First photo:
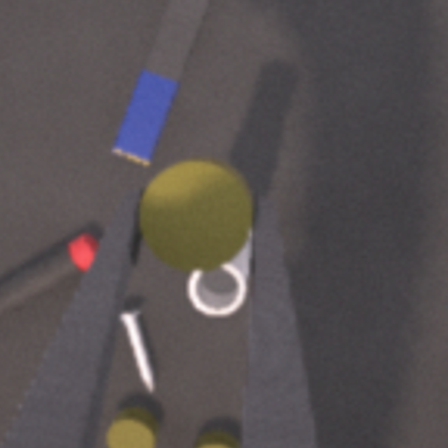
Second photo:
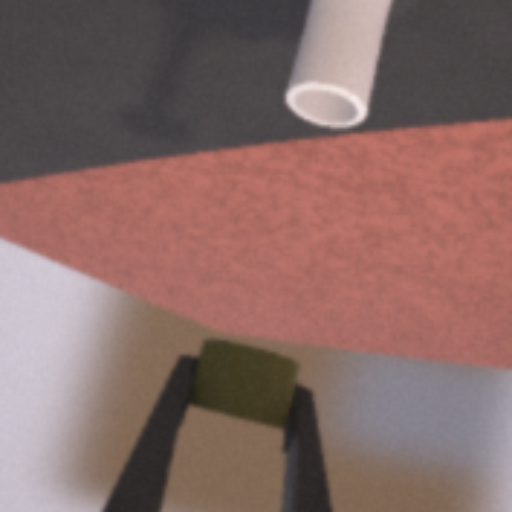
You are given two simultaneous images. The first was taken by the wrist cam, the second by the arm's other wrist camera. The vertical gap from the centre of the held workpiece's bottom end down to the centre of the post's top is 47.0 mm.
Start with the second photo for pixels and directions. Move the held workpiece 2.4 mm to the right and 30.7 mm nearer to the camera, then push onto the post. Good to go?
Yes. It's already straight, so go ahead.
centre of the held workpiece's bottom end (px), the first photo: [202, 207]
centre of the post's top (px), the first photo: [217, 288]
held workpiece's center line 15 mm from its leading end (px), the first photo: [195, 217]
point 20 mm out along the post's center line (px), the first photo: [212, 307]
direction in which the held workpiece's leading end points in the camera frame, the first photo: [0.07, 0.05, 1.00]
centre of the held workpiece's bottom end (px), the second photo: [251, 352]
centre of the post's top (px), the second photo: [325, 107]
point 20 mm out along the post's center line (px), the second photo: [303, 198]
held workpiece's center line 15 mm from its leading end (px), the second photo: [235, 416]
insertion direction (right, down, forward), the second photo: [0.25, -0.94, 0.24]
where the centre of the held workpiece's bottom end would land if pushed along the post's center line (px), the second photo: [300, 162]
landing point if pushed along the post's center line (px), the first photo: [216, 185]
